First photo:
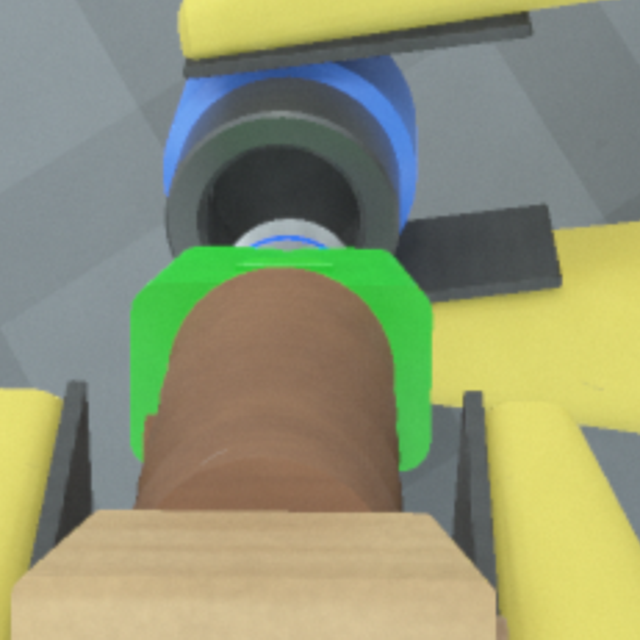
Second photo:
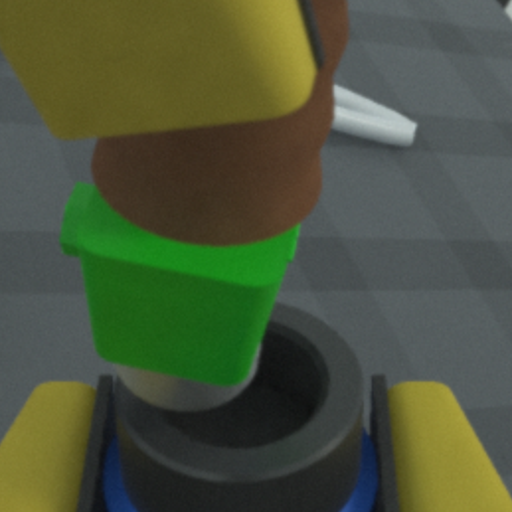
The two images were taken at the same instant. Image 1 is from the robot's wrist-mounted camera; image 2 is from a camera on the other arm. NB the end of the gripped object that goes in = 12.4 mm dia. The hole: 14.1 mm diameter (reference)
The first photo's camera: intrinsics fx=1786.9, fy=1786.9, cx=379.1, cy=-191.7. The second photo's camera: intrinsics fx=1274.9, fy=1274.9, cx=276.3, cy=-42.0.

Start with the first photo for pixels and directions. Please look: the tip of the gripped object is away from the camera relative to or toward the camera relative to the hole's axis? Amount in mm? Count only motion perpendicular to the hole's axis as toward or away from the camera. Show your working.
The first photo: leading end at [289, 284], hole at [281, 223]
The second photo: leading end at [184, 356], hole at [239, 378]
Let g be the gap along the axis, d the offset away from the first photo's camera, and s the offset to the right in the first photo
s ≈ 1.5 mm
In the first photo it looks 5.1 mm out along the axis: 0.44 g + 0.9 d - 0.01 s = 5.1
In the second photo it looks 1.9 mm out along the axis: 0.72 g + 0.22 d - 0.66 s = 1.9
Solving: g = 2.7 mm, d = 4.4 mm
Answer: 4.4 mm away
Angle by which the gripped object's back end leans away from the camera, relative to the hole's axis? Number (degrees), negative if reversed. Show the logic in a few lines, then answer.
If it were straight, the gripped object would be seen about 28° from end-on
It's seen about 21° from end-on
Its back end leans 28 - 21 = 7° toward the camera, so its leading end points away from the camera
Answer: -7
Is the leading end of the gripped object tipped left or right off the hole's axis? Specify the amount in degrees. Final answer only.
1° left
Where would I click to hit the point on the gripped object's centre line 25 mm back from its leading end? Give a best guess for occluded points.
[278, 404]
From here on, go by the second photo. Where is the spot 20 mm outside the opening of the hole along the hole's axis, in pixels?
[237, 185]
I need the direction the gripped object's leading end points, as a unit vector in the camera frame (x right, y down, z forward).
[-0.12, 0.87, 0.48]
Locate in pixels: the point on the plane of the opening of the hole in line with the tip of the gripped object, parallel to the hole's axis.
[185, 380]
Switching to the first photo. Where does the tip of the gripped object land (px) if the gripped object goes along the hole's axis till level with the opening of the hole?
[291, 269]
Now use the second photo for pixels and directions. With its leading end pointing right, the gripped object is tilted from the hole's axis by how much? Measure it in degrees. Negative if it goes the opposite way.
-7
